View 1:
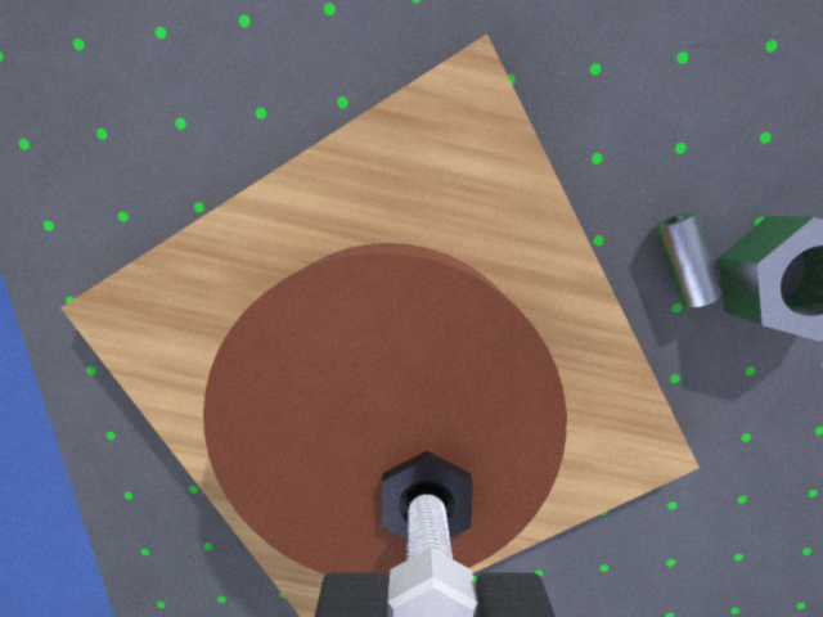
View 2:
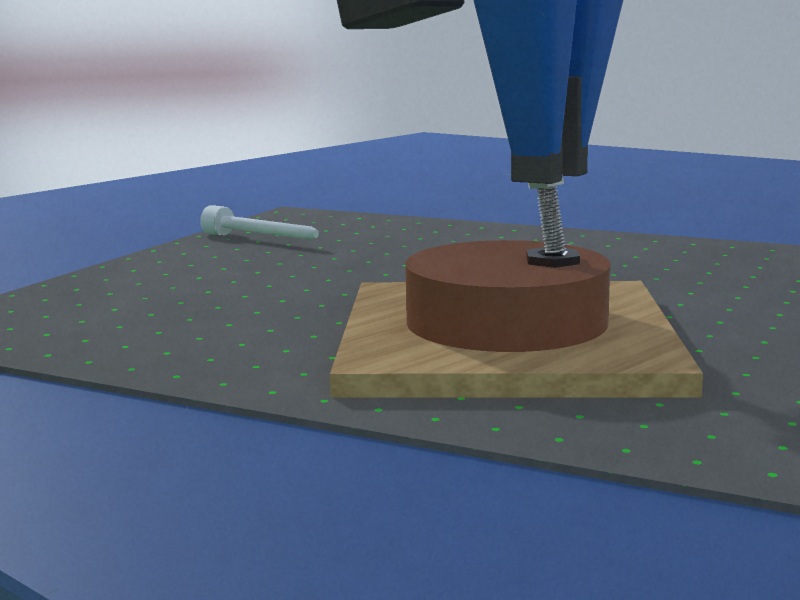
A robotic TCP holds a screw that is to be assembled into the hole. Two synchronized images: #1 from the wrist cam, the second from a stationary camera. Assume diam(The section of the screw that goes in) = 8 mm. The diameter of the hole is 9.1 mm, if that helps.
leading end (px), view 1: (426, 512)
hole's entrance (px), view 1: (426, 505)
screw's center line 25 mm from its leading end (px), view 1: (431, 595)
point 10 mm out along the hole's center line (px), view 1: (428, 540)
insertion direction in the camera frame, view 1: [0.02, -0.23, 0.97]
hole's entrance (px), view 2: (552, 252)
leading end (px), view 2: (555, 250)
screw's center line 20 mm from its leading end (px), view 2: (547, 197)
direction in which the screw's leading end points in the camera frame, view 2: [0.16, 0.97, 0.17]
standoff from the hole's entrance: 0.8 mm
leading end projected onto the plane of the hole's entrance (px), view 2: (555, 253)
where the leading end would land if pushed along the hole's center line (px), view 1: (426, 509)
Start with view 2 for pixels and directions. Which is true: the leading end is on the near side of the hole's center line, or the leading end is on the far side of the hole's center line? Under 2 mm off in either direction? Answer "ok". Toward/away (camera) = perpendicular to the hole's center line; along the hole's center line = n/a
ok
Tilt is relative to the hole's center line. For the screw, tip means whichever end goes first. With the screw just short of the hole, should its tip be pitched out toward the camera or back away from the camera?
Back away from the camera
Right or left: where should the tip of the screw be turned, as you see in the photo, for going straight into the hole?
left
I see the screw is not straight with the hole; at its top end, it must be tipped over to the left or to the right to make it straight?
It must be tipped to the right.
